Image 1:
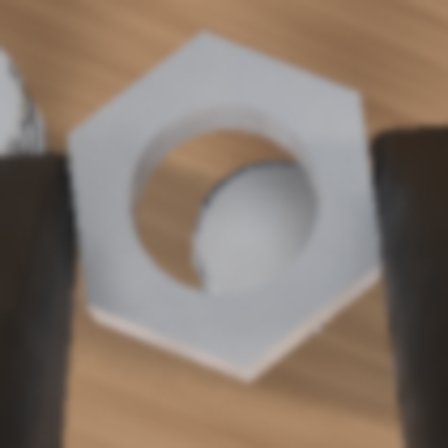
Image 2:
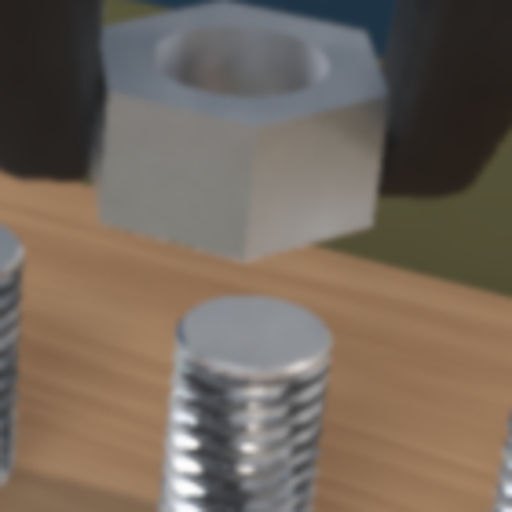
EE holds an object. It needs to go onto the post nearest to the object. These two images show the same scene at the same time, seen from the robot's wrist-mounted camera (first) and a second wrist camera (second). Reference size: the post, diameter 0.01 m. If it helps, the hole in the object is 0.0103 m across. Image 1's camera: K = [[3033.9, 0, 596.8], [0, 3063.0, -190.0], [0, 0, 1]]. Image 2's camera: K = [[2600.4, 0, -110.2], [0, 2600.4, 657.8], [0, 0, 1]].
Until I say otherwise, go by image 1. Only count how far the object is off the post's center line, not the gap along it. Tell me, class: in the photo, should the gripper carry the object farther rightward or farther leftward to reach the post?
It should carry it farther rightward.

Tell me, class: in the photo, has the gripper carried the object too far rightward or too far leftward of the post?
It has carried it too far leftward.
